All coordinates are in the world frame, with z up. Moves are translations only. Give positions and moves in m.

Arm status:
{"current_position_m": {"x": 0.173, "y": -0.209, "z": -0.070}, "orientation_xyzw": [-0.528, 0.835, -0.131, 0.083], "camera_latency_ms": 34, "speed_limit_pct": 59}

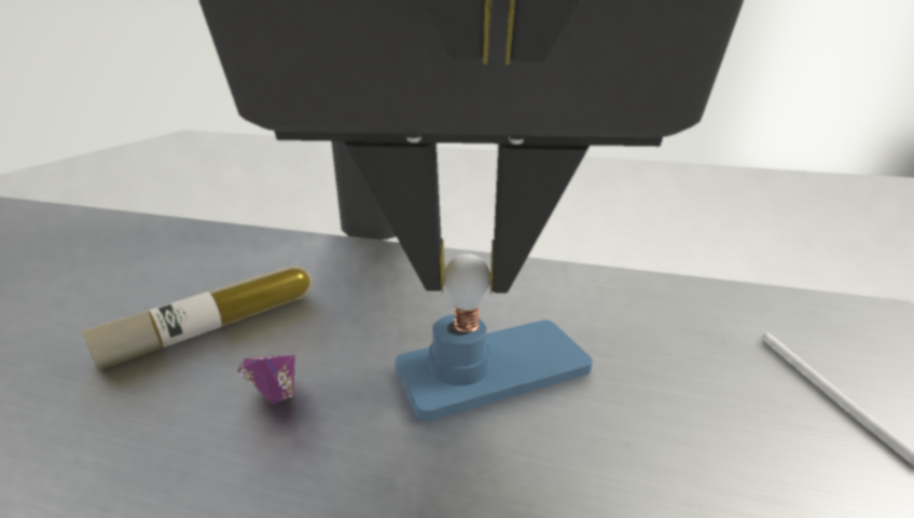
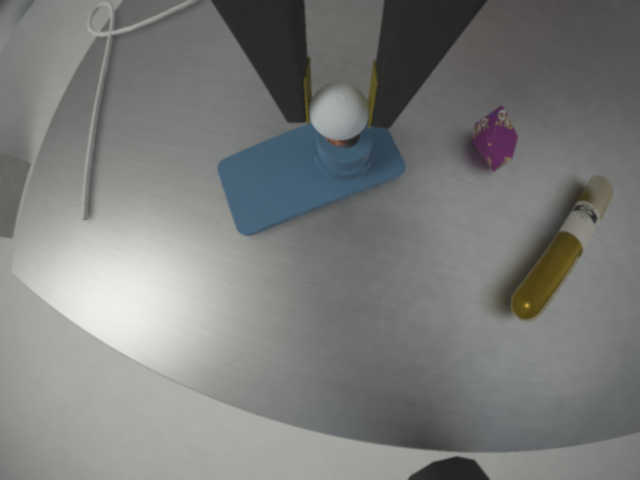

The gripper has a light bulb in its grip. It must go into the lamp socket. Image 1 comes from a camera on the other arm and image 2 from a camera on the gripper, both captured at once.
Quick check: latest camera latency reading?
34 ms

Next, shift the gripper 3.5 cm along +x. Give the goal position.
{"x": 0.208, "y": -0.209, "z": -0.070}

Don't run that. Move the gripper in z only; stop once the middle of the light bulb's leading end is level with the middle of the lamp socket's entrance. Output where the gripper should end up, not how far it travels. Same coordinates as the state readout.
{"x": 0.173, "y": -0.209, "z": -0.071}
